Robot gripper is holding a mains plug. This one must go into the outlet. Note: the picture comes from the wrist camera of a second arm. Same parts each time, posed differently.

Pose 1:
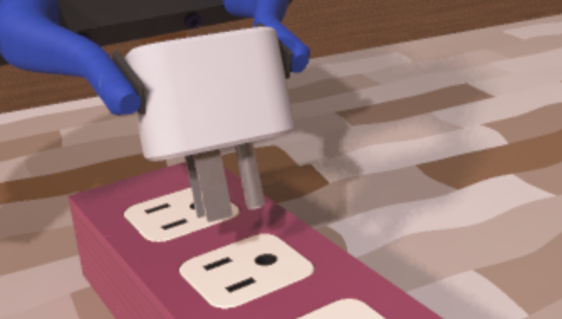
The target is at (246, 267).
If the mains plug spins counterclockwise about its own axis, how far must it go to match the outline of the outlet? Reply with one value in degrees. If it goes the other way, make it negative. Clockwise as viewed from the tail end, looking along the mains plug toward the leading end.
11
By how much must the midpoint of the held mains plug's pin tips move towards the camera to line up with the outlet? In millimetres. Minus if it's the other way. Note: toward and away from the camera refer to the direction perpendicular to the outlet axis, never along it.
-0.2

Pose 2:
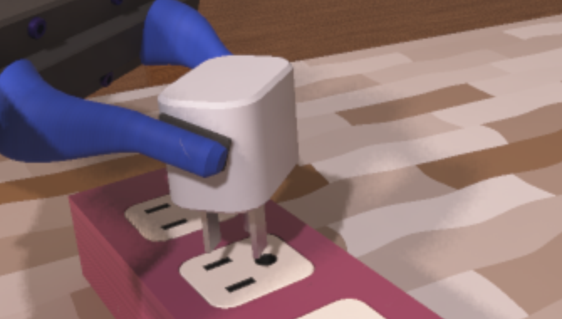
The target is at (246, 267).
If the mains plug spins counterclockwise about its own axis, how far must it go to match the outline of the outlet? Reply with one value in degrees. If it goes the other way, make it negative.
-39

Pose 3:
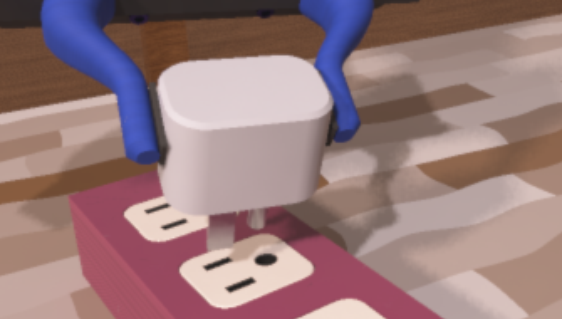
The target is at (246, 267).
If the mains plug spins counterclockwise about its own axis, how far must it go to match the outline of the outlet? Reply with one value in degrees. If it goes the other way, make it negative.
15
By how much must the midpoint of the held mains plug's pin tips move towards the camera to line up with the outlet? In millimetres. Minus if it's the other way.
-0.4

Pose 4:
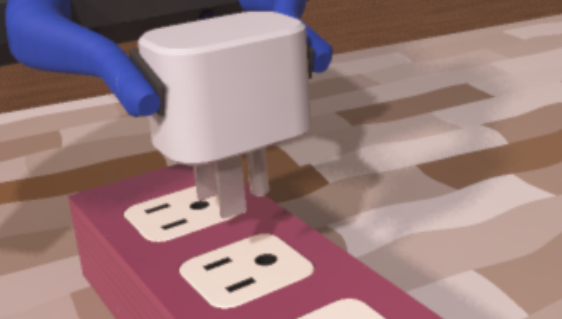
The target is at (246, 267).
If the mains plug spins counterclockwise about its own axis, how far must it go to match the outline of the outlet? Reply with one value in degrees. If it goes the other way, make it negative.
0
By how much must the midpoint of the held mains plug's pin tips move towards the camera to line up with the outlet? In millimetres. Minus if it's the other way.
0.0

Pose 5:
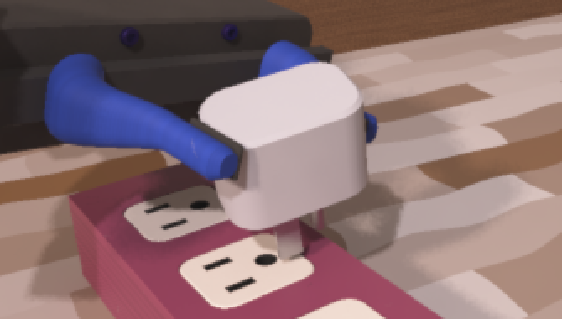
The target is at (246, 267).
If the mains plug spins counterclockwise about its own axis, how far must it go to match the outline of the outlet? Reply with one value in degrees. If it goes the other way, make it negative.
12
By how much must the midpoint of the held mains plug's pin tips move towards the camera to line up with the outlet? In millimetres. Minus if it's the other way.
6.4

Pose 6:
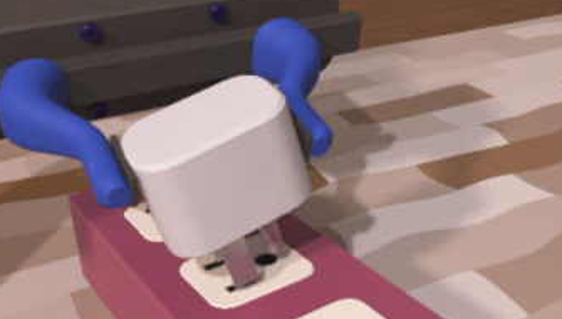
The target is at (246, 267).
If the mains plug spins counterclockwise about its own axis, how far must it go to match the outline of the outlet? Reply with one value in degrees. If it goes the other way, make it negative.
7
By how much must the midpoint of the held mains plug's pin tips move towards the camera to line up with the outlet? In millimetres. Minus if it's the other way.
-3.8

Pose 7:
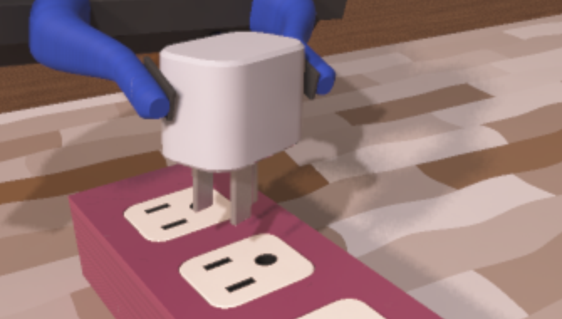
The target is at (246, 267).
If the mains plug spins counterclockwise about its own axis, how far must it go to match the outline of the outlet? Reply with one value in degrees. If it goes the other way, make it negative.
-23
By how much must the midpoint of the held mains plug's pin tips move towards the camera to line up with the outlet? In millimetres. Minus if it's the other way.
8.8

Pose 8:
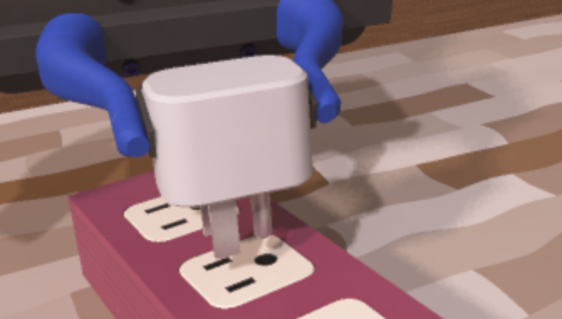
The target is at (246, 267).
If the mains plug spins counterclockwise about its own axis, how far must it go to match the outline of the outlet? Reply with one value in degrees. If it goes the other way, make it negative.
14
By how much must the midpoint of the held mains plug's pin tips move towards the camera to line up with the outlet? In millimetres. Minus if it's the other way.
-1.6
